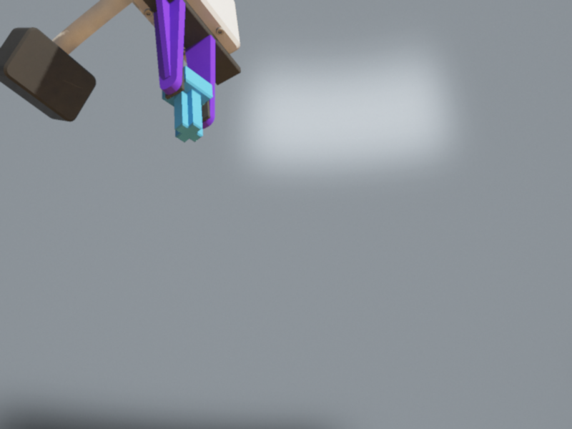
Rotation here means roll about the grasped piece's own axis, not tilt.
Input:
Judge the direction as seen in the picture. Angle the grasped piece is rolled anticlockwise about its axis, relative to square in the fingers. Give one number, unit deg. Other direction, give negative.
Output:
12

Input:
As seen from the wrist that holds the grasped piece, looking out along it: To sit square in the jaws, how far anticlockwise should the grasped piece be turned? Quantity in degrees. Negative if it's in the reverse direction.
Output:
12

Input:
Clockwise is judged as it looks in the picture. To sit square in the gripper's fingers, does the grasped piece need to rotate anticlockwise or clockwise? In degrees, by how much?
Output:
12° clockwise

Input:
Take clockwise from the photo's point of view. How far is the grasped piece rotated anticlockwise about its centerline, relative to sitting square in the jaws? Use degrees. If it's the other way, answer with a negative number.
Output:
12
